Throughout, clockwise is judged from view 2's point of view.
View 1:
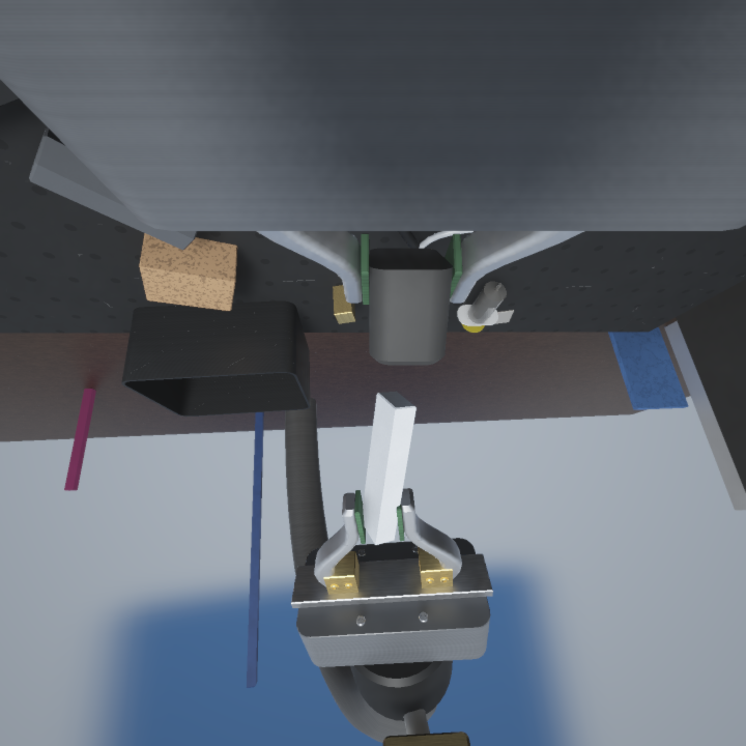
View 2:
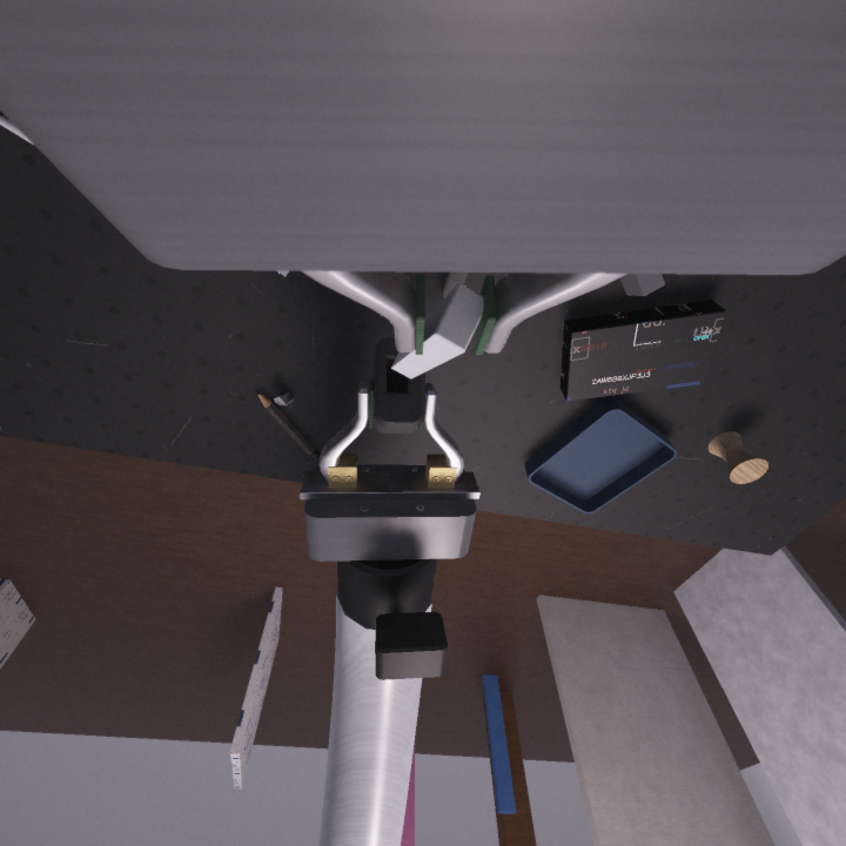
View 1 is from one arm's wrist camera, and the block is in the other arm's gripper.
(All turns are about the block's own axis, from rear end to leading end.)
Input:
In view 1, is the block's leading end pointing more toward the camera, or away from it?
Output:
toward

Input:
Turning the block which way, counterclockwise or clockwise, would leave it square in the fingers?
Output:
counterclockwise

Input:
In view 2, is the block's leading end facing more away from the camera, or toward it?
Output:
away
